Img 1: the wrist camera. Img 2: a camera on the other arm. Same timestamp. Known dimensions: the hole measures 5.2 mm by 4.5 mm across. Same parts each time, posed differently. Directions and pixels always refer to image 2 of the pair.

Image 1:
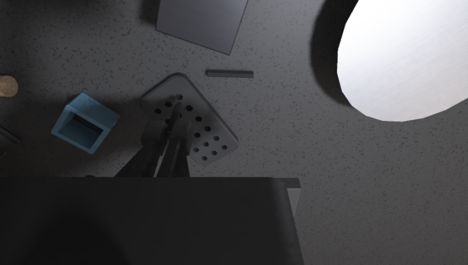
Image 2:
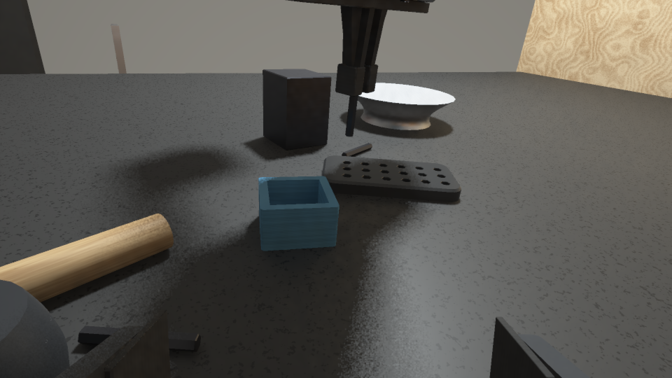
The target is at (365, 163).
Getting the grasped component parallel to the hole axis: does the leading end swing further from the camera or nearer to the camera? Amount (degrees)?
nearer, 2°

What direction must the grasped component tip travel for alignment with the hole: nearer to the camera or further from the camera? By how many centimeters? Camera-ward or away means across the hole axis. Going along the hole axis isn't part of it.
nearer, 0.33 cm
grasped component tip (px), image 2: (349, 135)
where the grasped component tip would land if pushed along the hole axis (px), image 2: (346, 160)

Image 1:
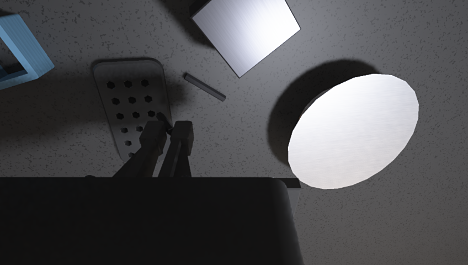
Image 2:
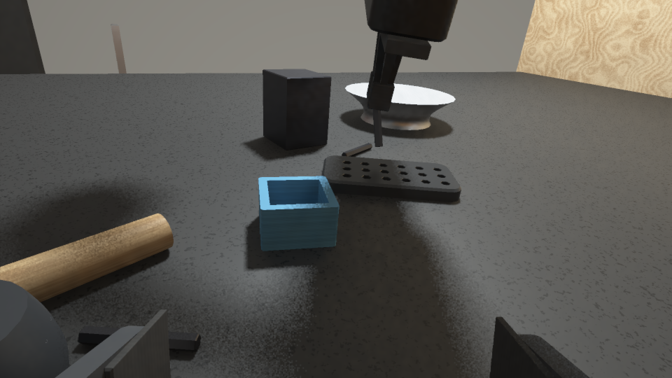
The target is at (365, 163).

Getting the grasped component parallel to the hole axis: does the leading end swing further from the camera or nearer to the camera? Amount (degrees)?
further, 17°

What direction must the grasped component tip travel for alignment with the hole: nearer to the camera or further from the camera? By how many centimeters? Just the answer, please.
nearer, 0.75 cm
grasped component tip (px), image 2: (378, 146)
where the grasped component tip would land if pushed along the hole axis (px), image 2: (377, 160)

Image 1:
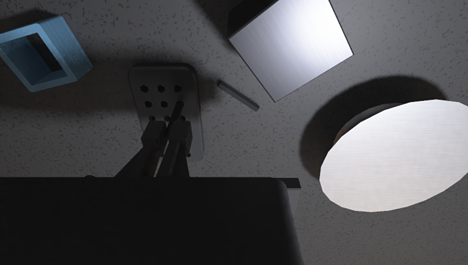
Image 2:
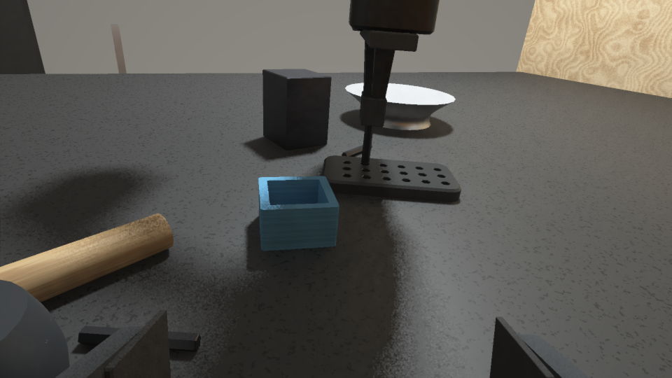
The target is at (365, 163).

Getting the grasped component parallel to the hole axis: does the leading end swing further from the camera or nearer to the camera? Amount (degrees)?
0°

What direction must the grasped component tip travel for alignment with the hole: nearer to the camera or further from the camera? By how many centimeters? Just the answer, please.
0.00 cm
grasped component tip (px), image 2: (365, 163)
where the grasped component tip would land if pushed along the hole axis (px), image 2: (365, 163)
